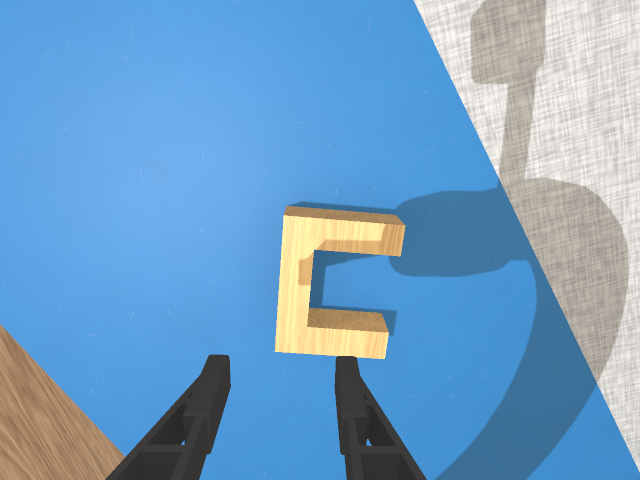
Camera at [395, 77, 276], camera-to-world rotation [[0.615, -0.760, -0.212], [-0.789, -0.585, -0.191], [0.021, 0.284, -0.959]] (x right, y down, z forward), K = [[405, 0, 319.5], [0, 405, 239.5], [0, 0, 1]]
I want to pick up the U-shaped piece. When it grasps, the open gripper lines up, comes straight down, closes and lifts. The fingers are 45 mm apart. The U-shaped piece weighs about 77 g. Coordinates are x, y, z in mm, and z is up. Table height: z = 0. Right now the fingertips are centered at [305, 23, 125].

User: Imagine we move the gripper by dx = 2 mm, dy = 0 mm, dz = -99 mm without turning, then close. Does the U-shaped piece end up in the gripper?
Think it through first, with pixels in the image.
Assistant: Open fingertips: [260, 280] and [328, 282]
Their height above the table: 26 mm
Way in: clear.
The fingers overlap it by 4 mm from their tips.
Width at the pads: 21 mm
Once gripped, the pads press on it head-on.
Weight: about 77 g
Center of mass: [325, 282], 21 mm horizontally from the middle of where it's gripped
The pads can hold that.
Answer: Yes

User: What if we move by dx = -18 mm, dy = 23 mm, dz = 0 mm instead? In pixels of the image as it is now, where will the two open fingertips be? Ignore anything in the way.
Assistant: [162, 373] and [267, 374]

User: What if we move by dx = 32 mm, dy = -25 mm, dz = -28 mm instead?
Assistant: [321, 318] and [412, 320]

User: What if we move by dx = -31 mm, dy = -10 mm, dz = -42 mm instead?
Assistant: [227, 374] and [309, 375]

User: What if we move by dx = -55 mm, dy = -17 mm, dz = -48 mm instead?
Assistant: [217, 403] and [294, 404]
